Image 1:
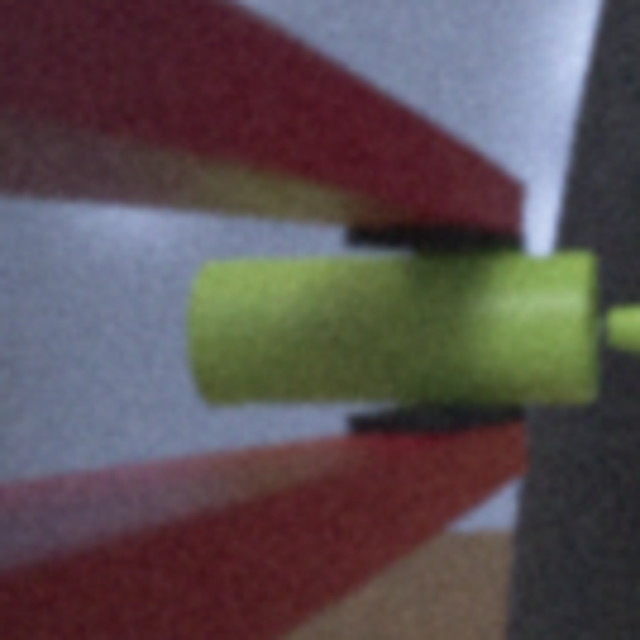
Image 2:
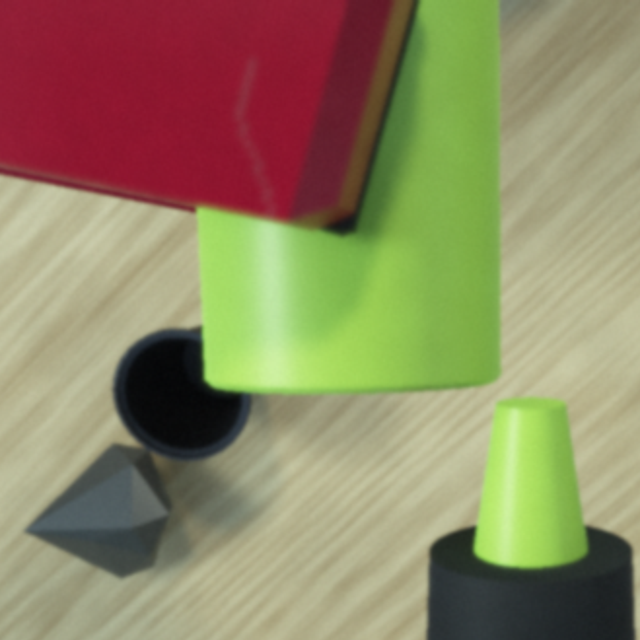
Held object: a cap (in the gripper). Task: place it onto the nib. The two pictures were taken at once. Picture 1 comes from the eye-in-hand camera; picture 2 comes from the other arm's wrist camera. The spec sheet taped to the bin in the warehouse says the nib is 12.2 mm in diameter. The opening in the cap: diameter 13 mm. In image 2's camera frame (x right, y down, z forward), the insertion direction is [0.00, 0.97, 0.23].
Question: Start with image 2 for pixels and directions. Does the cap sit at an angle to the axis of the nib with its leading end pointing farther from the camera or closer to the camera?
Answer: Closer
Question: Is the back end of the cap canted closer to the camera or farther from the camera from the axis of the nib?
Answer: Farther
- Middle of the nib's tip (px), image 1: (609, 327)
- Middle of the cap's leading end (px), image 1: (593, 327)
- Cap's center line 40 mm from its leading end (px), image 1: (228, 333)
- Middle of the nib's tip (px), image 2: (531, 403)
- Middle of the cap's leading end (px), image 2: (356, 381)
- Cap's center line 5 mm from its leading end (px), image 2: (354, 284)
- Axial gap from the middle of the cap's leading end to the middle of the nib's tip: 1 mm
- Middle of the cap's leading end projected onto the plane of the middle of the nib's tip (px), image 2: (357, 403)
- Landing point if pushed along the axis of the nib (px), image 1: (603, 328)
